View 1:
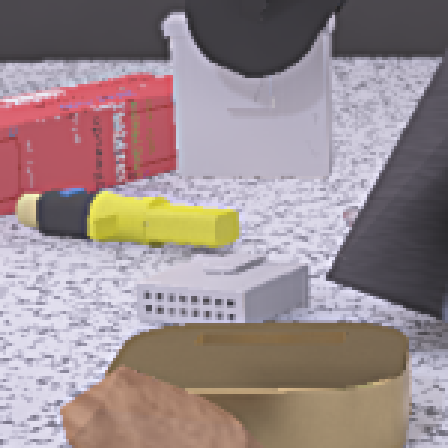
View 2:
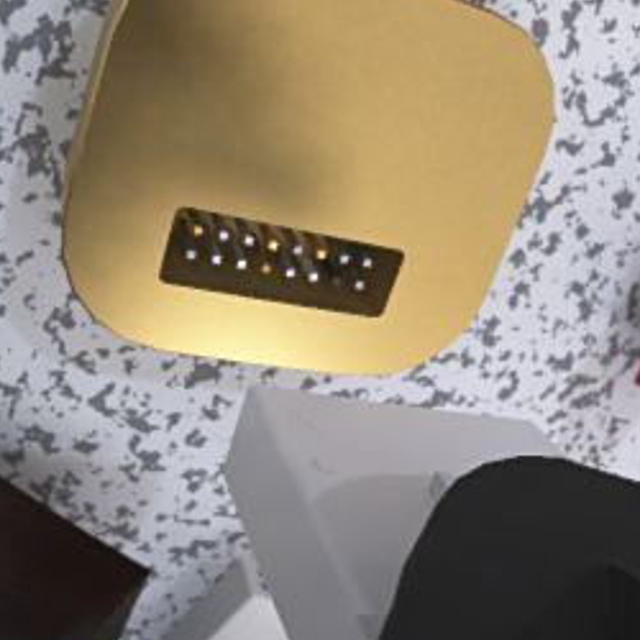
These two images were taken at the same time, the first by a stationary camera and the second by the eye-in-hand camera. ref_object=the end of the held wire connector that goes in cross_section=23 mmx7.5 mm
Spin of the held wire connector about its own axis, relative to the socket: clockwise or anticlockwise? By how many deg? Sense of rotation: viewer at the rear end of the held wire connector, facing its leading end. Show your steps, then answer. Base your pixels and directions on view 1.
Across its leading end, its midline runs from [182, 172] to [331, 172]
Matched to the socket, that would run from [181, 173] to [332, 171]
So it's rolled about 2° clockwise
=> Clockwise, 2°

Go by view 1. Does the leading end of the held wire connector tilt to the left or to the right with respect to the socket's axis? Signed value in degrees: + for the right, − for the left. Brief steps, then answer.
Leading end at [256, 172]
10 mm back along its center line: [253, 107]
If it were straight, that would be at [254, 106]
The difference has a component of 0.7 px to the left
At about 6.65 px/mm, that's 0.7 / 6.65 = 0.1 mm
Its rear end leans asin(0.1 / 10) = 1° that way, so its leading end points to the right
=> 1

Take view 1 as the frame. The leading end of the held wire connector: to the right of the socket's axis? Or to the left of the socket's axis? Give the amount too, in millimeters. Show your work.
Leading end at [256, 172], socket at [271, 338]
Gap along the axis ≈ 25.8 mm
Pushed straight in, it lands at [262, 336]
Its miss has a component of 8.6 px to the left
Scale that way ≈ 6.45 px/mm
Offset = 8.6 / 6.45 = 1.3 mm
=> Left, 1.3 mm

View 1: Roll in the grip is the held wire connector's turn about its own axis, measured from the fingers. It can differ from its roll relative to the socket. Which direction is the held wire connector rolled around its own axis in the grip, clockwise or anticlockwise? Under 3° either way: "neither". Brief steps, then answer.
Across its leading end, its midline runs from [182, 172] to [331, 172]
Square in the fingers, that would run from [181, 173] to [332, 171]
So it's rolled about 2° clockwise
=> neither

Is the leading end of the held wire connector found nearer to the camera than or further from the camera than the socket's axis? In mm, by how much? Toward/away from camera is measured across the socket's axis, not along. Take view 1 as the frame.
Further, 1.5 mm

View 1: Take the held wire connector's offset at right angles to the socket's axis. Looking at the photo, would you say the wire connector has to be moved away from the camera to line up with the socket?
No

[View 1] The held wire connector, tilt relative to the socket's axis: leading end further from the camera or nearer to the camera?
Further
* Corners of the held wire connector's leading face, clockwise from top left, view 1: [186, 166], [334, 165], [329, 178], [177, 178]
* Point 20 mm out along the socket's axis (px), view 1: [266, 211]
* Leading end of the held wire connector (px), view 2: [387, 448]
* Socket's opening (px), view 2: [285, 266]
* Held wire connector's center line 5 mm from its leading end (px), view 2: [415, 488]
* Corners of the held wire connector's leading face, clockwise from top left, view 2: [248, 380], [534, 418], [499, 498], [218, 476]
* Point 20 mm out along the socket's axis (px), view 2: [349, 385]
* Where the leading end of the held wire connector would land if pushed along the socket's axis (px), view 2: [296, 281]

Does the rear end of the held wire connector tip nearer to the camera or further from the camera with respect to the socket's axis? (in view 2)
Nearer

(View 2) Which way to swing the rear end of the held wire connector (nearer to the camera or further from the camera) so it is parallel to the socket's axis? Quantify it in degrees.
Further, 4°

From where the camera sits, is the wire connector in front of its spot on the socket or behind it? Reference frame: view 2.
behind

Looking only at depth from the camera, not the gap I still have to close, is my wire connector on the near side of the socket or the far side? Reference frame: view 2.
It's on the far side.
